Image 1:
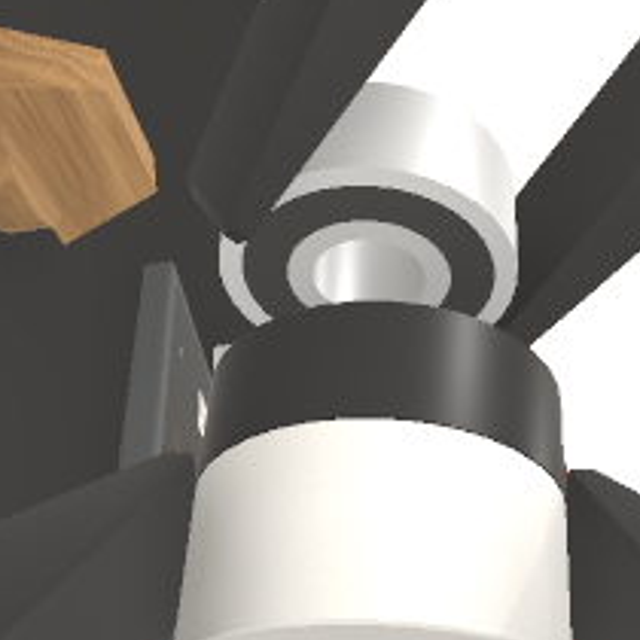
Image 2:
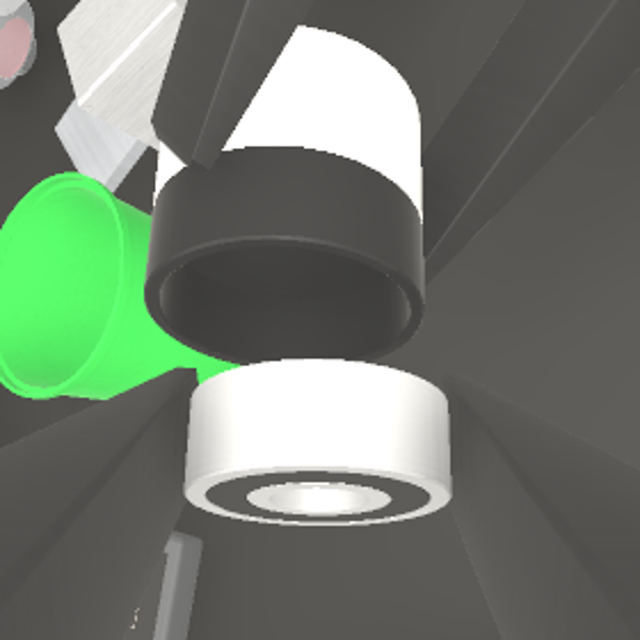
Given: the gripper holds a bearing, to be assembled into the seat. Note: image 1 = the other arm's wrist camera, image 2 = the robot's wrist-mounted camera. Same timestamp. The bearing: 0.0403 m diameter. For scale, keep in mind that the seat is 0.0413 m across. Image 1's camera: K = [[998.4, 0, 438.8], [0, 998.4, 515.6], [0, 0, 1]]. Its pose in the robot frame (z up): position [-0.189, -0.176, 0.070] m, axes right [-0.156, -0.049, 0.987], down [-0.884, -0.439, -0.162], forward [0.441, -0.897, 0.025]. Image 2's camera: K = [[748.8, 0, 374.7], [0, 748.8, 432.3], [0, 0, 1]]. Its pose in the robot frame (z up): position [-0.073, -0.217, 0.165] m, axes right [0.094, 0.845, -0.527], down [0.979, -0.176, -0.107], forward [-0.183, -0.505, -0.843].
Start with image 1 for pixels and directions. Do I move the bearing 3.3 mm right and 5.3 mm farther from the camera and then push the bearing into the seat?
Yes. It's already straight, so go ahead.
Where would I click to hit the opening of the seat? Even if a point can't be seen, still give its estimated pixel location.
[387, 407]
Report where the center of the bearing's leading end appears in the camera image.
[369, 278]
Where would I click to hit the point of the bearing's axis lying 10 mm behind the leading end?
[371, 222]
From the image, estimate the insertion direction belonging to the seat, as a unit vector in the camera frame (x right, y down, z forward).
[-0.02, 0.90, -0.44]
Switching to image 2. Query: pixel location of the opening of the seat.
[286, 316]
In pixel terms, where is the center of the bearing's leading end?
[321, 410]
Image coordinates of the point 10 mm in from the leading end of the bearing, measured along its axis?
[319, 471]
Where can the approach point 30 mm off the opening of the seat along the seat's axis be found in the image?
[279, 490]
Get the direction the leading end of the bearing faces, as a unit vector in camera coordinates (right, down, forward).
[0.00, -0.95, 0.31]
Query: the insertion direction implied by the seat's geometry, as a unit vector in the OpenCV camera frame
[0.00, -0.94, 0.33]
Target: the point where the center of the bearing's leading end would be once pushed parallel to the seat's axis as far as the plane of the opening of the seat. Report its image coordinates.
[323, 314]
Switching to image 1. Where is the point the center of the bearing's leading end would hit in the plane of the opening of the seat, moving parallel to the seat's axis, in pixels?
[362, 384]
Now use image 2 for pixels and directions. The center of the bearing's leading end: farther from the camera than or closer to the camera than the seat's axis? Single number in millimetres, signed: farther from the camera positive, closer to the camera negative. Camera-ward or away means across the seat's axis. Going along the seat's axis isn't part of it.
-1.5
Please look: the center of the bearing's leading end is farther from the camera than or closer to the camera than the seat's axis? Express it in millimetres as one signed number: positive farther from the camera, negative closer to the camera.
-1.5
